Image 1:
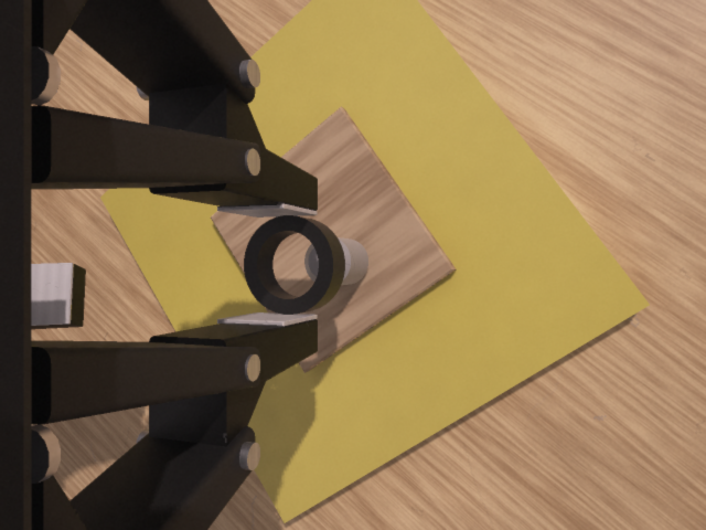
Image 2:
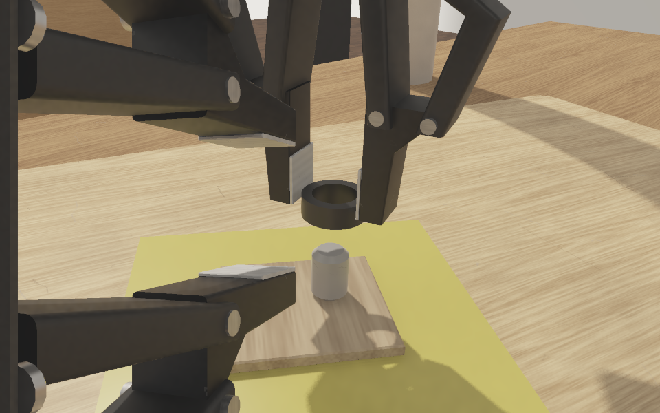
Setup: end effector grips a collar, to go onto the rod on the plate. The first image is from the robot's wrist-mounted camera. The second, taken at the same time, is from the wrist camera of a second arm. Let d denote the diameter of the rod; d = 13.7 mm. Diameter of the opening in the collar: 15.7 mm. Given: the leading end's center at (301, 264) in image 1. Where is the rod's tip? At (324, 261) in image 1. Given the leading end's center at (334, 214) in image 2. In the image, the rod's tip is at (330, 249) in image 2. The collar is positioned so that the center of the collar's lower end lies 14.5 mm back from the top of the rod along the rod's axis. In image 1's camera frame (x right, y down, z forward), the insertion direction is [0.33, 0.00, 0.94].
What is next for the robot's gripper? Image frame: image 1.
Shift the collar 0.9 mm toward the top of the picture. Then slide it straight on.
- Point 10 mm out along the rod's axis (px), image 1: (309, 261)
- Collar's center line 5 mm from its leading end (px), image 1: (292, 264)
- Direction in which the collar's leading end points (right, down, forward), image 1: [0.33, -0.01, 0.94]
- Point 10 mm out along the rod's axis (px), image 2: (331, 225)
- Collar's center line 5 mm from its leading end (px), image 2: (334, 201)
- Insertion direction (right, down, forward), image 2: [-0.03, 0.89, 0.45]
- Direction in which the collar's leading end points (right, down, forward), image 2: [-0.03, 0.89, 0.45]
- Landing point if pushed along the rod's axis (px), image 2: (332, 250)
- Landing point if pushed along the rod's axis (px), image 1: (324, 264)

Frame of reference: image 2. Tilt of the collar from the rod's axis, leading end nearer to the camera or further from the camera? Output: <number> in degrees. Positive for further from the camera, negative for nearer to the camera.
0

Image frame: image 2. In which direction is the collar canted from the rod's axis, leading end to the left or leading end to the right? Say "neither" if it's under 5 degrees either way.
neither
